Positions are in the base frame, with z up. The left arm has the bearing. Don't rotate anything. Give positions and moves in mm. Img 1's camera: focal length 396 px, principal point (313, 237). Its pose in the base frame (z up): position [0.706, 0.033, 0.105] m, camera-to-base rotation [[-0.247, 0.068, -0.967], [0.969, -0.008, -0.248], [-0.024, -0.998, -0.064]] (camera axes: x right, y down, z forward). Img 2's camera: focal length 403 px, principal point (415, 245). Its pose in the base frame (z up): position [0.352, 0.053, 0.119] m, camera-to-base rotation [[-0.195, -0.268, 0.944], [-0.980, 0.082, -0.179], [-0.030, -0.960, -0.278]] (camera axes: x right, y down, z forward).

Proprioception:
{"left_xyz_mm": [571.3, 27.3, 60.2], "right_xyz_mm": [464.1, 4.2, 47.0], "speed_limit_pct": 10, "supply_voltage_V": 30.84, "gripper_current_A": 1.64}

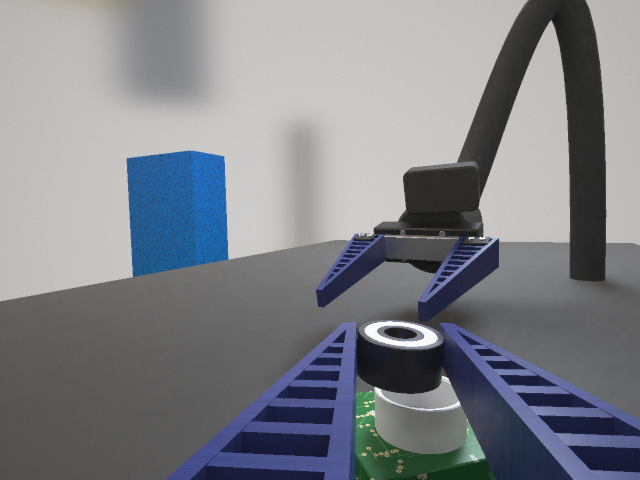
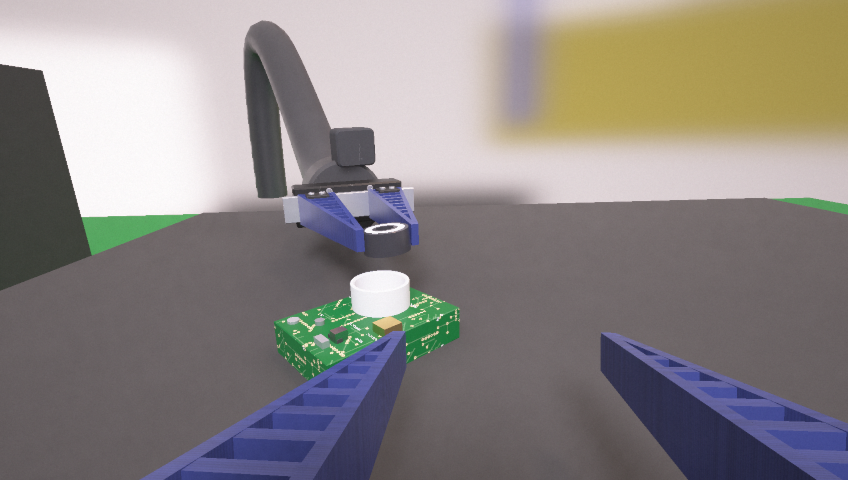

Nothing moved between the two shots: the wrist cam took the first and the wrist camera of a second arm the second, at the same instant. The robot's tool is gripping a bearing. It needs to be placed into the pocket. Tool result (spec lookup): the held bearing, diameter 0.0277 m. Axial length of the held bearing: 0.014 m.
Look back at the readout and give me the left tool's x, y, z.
[571.3, 27.3, 60.2]
